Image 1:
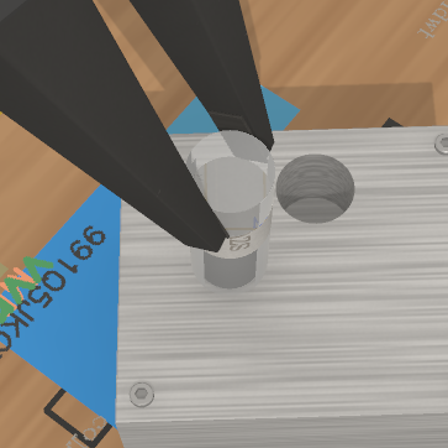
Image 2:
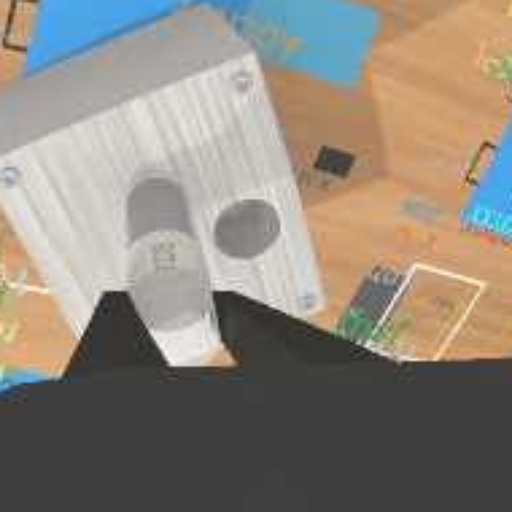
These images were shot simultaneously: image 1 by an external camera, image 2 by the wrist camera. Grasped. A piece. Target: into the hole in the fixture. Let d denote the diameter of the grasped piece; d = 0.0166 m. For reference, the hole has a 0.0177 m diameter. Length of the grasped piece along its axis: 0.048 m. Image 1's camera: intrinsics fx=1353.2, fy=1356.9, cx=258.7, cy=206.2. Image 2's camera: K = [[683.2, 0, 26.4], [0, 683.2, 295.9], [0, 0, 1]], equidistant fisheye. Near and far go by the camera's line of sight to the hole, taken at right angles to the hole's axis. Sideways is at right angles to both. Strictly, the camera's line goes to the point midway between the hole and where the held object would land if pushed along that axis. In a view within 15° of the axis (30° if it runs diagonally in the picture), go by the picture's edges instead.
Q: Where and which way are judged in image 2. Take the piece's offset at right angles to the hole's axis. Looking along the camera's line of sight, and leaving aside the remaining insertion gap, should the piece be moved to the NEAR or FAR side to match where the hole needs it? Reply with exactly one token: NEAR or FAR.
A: FAR
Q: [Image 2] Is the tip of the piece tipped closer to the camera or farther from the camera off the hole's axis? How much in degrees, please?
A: 2 degrees closer
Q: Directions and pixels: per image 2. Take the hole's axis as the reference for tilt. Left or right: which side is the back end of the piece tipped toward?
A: Left
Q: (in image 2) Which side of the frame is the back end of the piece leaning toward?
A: Left
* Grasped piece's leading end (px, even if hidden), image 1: (229, 260)
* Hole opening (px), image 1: (315, 188)
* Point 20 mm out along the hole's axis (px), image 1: (316, 143)
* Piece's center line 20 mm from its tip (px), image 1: (229, 226)
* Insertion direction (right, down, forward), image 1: [0.02, 0.46, 0.89]
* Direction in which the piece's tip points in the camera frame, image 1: [-0.02, 0.38, 0.92]
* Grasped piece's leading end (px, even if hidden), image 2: (155, 199)
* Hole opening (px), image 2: (247, 229)
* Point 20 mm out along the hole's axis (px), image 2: (268, 276)
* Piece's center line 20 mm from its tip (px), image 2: (163, 251)
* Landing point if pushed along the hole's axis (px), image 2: (154, 194)
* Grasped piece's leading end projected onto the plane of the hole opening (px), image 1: (229, 265)
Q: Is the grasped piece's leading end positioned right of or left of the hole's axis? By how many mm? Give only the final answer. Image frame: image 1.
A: 19 mm left
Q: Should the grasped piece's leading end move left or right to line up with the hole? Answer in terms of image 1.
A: Right
